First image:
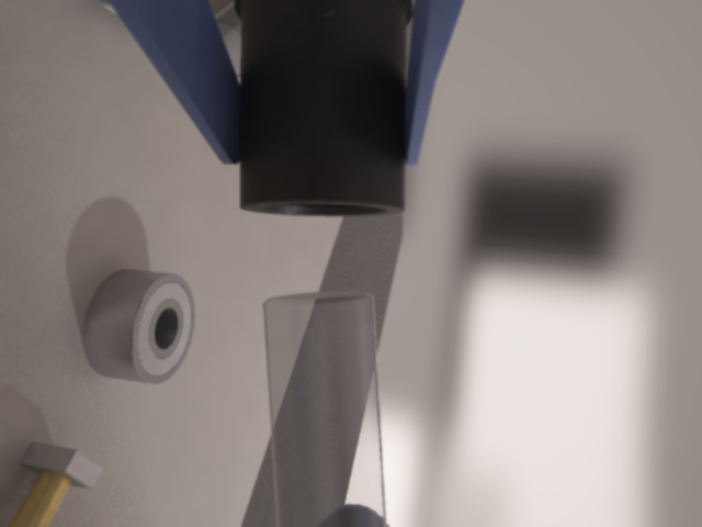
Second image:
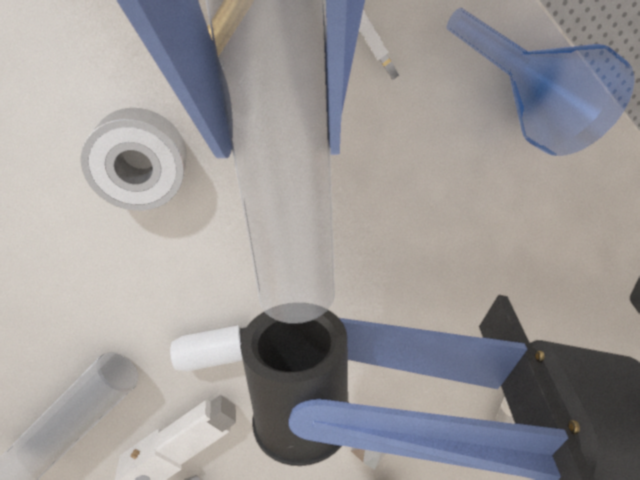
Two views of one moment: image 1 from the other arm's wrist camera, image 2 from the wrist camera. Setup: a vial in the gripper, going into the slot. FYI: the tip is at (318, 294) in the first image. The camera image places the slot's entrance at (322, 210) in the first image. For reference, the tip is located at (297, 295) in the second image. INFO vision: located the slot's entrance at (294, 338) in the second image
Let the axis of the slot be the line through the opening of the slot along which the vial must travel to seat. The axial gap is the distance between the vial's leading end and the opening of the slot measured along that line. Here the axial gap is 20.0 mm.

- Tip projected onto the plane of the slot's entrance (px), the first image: (318, 209)
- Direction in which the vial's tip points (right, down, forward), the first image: [-0.06, -1.00, -0.02]

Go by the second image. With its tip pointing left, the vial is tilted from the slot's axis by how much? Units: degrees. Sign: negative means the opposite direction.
-1

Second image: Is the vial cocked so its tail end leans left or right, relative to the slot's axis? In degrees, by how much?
Left, 1°

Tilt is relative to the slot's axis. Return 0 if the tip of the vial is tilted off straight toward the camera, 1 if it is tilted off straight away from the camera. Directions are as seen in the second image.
1
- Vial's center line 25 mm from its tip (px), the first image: (324, 401)

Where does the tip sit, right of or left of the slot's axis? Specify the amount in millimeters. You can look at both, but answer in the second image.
Right, 2.6 mm

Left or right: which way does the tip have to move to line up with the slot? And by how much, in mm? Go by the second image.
Left, 2.6 mm
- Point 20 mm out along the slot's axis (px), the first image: (322, 294)
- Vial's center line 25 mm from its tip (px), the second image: (291, 238)
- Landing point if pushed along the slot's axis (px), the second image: (301, 337)
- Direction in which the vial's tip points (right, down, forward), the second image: [0.03, 0.77, 0.63]
